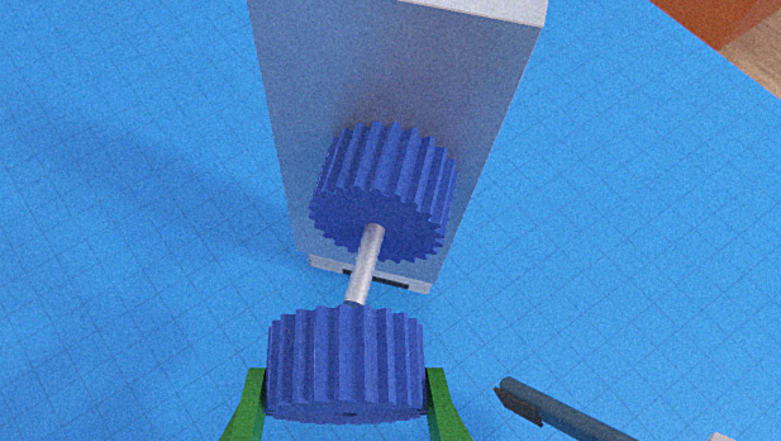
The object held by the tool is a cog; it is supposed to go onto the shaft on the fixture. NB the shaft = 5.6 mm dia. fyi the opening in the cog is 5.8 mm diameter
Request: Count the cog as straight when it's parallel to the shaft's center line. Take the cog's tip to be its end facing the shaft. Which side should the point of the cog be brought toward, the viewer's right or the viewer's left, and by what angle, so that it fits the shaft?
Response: The viewer's right, 15.0°
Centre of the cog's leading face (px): (345, 331)
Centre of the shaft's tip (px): (353, 305)
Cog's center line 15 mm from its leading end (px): (345, 391)
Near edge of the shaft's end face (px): (354, 301)
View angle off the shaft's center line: 69.6 deg
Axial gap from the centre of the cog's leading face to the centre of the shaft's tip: 8 mm
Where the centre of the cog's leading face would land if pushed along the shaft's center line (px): (353, 303)
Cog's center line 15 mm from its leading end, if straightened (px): (329, 389)
